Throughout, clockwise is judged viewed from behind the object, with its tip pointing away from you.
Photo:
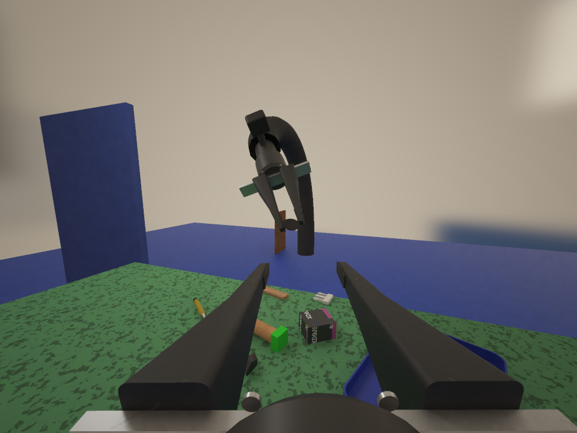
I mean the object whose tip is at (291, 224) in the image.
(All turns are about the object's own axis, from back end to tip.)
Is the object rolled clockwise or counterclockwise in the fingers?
Counterclockwise
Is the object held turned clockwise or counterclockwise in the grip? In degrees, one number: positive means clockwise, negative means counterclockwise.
-27
